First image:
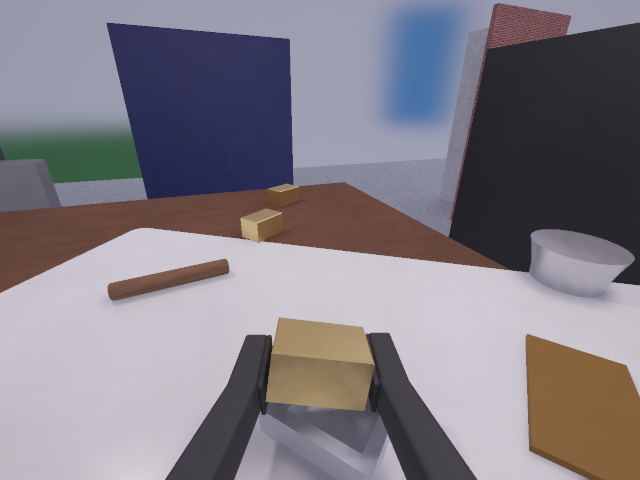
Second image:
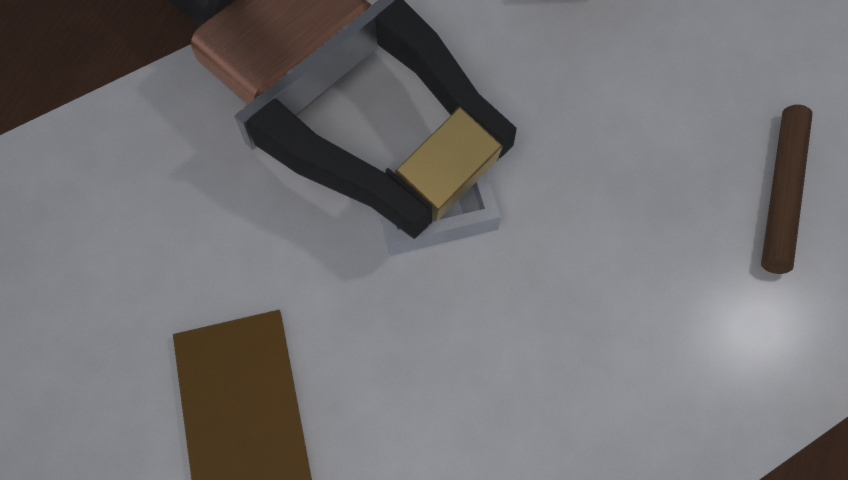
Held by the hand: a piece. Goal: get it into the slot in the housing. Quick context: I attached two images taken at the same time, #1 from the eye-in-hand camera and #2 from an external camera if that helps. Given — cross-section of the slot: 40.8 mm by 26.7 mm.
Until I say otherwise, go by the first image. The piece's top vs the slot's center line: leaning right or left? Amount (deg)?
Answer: 7° right
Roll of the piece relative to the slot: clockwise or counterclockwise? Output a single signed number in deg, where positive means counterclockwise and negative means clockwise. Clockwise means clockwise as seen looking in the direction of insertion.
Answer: +31
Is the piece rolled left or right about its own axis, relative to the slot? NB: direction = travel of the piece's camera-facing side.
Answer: right
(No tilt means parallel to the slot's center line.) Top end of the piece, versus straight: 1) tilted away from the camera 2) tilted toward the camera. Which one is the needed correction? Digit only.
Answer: 2
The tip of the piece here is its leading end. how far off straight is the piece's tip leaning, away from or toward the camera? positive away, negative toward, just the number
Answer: -9°
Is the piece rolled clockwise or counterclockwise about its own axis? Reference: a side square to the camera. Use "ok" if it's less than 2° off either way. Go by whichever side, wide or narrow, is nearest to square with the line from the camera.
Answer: counterclockwise
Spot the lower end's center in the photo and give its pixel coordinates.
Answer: (314, 384)
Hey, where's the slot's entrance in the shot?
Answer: (331, 401)
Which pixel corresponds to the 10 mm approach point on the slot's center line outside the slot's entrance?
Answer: (332, 385)
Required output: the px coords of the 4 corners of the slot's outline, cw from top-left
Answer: (309, 362), (385, 399), (362, 454), (276, 403)
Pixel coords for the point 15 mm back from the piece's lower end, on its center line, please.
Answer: (319, 354)
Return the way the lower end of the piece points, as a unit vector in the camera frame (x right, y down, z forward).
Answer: [-0.15, 0.96, 0.25]
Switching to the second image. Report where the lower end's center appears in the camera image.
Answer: (446, 172)
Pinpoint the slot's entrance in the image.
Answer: (433, 193)
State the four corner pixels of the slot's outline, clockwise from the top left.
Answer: (383, 178), (468, 158), (485, 208), (397, 229)
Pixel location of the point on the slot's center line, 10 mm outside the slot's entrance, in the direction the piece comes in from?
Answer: (434, 183)
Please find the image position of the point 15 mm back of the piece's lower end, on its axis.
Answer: (448, 163)
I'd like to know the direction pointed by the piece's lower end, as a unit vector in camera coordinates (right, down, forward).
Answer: [-0.02, 0.18, 0.98]
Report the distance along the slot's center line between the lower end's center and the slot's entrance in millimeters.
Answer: 10.3 mm
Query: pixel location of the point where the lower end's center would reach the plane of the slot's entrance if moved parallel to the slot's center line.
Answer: (445, 183)
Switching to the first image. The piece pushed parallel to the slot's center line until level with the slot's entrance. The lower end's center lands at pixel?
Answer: (314, 400)
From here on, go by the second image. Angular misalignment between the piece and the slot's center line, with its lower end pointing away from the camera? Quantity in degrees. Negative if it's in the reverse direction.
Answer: +12
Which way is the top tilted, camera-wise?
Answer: Toward the camera.
